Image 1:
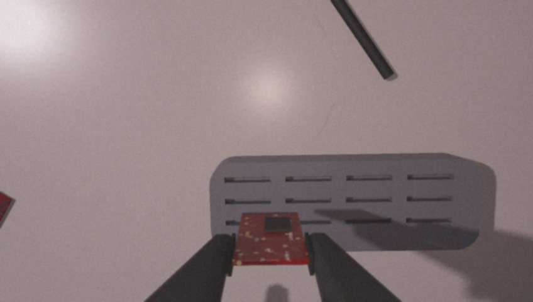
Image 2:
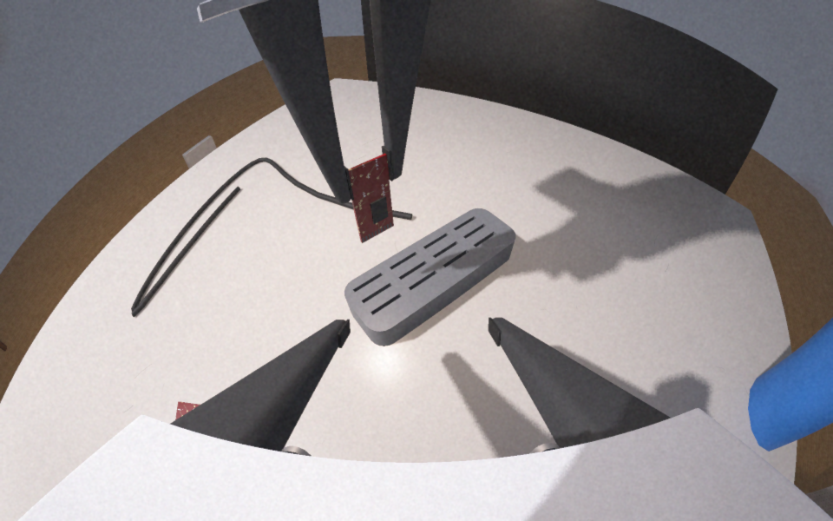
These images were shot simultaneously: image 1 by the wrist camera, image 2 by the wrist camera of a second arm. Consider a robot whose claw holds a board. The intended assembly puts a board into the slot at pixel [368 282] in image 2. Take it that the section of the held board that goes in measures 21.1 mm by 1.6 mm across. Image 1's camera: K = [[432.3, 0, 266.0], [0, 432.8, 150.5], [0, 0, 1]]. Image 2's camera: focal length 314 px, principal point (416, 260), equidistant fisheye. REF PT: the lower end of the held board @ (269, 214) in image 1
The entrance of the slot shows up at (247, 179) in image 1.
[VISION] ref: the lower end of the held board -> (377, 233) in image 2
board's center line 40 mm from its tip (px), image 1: (270, 253)
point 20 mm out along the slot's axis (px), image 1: (245, 189)
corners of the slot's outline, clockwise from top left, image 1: (224, 177), (270, 176), (270, 182), (224, 182)
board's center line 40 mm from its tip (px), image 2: (368, 174)
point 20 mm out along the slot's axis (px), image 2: (363, 263)
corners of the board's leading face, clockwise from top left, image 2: (360, 242), (392, 224), (393, 226), (362, 243)
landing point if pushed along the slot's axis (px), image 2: (385, 278)
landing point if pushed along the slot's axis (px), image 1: (269, 189)
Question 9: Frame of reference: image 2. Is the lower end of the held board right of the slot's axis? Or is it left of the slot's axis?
right
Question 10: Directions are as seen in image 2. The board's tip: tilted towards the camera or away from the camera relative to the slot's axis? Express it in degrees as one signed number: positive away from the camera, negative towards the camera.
0
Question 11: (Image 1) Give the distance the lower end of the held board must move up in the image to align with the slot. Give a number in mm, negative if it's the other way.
4.5
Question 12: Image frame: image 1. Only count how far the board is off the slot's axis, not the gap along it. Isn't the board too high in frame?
No
